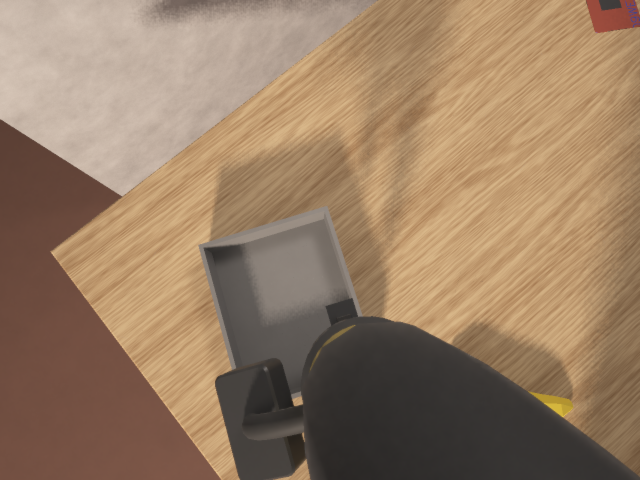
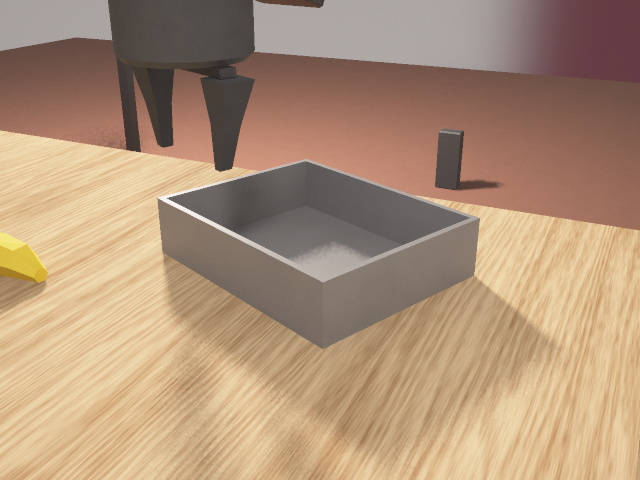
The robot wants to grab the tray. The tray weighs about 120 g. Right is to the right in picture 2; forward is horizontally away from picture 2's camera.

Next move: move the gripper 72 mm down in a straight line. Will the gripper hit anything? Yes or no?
Yes
